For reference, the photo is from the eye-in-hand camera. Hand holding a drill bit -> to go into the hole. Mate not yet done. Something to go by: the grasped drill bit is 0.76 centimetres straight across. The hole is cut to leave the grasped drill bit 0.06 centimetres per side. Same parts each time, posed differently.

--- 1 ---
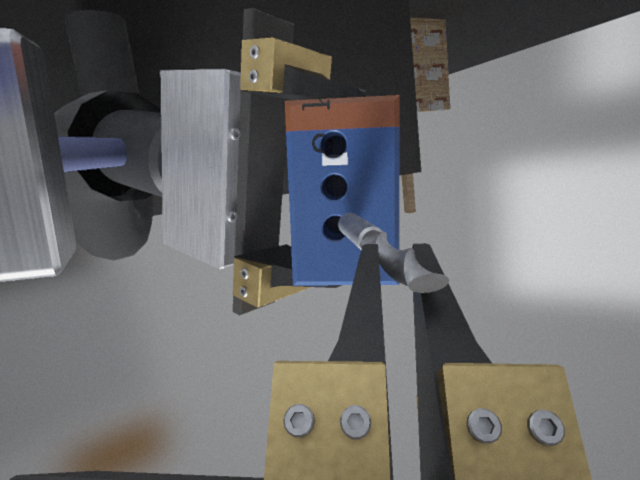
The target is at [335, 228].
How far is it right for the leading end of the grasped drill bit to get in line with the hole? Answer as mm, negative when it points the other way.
-4.7

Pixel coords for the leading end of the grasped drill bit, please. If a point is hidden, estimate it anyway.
[349, 223]

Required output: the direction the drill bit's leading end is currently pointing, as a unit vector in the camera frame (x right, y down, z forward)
[-0.14, -0.20, 0.97]

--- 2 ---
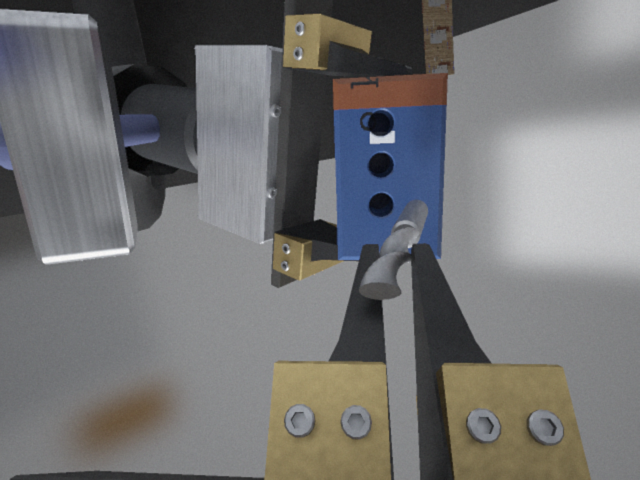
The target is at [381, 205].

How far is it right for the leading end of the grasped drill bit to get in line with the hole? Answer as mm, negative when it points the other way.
-11.0

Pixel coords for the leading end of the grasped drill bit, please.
[416, 210]

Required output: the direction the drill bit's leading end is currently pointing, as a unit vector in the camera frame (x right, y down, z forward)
[0.32, -0.28, 0.90]

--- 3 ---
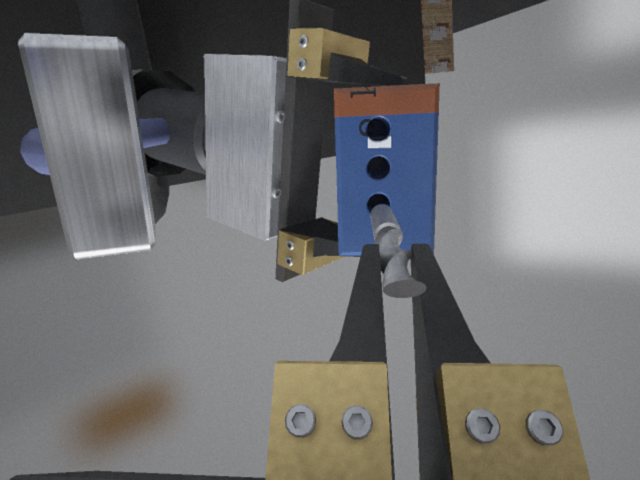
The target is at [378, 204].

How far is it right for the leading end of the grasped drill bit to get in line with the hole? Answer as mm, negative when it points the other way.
0.0

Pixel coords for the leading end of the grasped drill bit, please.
[381, 215]

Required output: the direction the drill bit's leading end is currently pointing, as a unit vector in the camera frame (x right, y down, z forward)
[0.09, -0.26, 0.96]
